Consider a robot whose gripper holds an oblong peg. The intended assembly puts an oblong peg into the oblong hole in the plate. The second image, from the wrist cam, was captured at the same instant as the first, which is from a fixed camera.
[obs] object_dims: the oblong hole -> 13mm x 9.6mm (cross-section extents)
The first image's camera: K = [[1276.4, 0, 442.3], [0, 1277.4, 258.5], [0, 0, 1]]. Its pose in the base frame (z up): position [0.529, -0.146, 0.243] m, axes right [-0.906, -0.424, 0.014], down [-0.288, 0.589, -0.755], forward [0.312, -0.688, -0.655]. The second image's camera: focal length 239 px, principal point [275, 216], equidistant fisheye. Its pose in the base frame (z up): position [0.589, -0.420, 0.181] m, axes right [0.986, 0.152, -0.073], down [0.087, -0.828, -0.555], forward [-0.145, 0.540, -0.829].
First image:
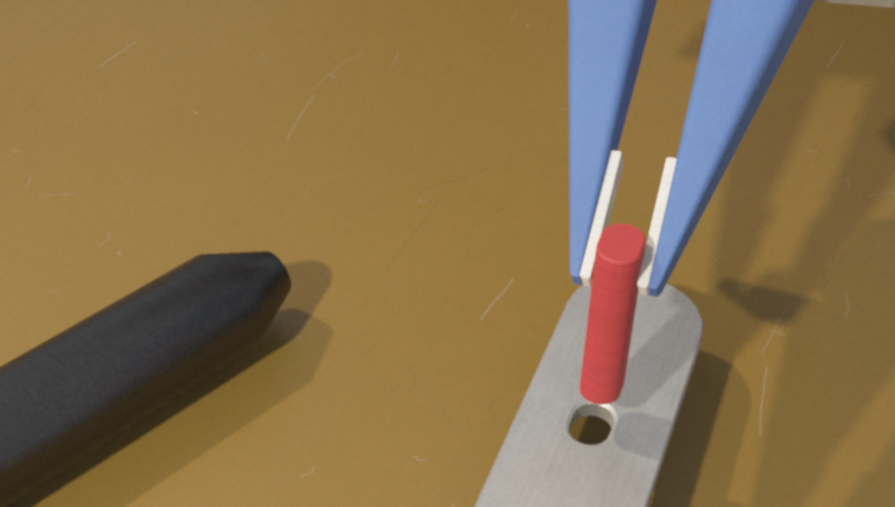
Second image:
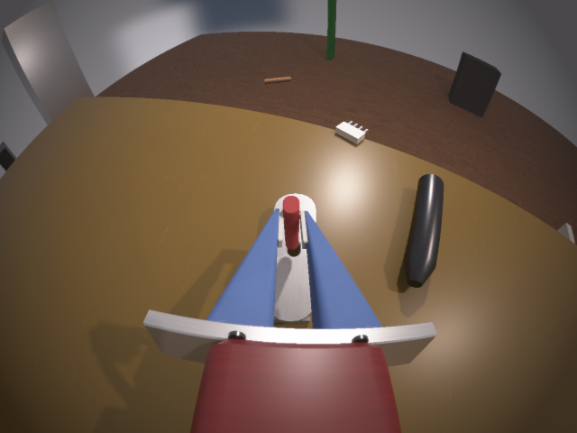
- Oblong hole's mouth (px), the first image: [591, 421]
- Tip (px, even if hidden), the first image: [601, 385]
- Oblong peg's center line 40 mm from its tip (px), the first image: [619, 252]
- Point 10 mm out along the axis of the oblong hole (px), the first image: [595, 392]
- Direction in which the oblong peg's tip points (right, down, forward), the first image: [-0.01, 0.75, 0.67]
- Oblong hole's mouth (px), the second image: [293, 248]
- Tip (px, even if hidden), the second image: [292, 241]
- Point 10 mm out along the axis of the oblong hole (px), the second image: [293, 241]
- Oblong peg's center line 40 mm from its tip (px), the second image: [291, 207]
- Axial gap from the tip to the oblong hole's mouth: 11.8 mm
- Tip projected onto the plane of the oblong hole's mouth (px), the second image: [292, 249]
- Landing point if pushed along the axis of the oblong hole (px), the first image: [597, 420]
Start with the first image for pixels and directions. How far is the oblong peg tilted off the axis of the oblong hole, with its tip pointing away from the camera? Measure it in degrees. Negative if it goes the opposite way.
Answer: 1
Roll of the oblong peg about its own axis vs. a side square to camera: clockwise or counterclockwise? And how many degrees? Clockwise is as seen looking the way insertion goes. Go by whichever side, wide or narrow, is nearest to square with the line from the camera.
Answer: Clockwise, 10°
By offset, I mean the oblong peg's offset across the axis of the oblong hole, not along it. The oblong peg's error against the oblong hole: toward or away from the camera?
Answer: Away
